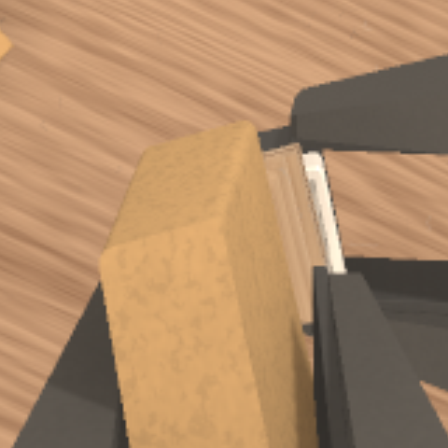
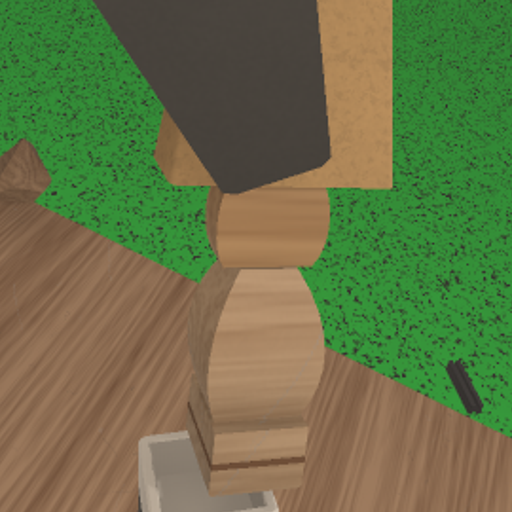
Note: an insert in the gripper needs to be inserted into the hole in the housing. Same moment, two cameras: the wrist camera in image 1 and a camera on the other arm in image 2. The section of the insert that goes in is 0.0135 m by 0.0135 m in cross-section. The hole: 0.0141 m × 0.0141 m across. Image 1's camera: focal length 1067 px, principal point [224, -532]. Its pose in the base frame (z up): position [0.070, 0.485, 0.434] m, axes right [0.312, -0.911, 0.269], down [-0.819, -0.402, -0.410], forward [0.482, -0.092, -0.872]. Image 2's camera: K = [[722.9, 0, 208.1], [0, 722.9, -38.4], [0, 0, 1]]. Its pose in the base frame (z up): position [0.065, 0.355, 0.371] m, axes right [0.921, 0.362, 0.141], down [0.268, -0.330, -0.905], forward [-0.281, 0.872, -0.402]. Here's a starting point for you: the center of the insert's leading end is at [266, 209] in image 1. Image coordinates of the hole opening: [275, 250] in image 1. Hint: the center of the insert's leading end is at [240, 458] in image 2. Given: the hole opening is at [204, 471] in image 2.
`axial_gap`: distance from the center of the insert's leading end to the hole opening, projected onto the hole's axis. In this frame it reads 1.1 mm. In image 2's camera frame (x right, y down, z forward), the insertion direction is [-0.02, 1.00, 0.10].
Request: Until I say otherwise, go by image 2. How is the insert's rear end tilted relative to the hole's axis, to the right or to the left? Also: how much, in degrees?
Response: right, 5°
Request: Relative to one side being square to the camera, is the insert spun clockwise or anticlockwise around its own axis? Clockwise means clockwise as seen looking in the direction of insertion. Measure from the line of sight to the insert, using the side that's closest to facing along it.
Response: anticlockwise
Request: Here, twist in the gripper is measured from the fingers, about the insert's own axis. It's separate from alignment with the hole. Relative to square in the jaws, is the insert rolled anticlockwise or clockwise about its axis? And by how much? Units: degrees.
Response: anticlockwise, 14°
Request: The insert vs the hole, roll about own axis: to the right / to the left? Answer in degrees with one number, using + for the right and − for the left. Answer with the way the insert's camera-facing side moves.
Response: 3
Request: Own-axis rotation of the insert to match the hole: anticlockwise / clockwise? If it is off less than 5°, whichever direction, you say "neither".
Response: neither
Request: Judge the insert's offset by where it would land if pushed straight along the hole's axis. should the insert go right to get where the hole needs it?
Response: no
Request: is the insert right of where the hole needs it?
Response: yes
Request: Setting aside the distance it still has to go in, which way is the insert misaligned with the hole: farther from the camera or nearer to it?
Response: Farther
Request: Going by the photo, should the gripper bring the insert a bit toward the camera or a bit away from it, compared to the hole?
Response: A bit toward the camera, 1.4 mm.
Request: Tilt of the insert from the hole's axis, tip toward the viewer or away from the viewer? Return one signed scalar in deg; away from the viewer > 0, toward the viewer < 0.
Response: -4
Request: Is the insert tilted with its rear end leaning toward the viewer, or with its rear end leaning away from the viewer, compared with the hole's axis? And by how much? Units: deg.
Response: away, 4°
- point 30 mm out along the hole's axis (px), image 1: [275, 354]
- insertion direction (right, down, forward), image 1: [0.05, 0.31, 0.95]
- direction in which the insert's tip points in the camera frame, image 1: [0.12, 0.38, 0.92]
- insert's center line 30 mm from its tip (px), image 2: [262, 256]
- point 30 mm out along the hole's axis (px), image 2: [209, 273]
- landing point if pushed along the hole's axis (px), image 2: [240, 465]
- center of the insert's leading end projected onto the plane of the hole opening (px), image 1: [266, 206]
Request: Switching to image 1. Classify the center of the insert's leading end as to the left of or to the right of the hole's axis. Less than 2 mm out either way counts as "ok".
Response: ok
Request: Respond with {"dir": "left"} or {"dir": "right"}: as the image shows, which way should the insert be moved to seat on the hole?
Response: {"dir": "right"}
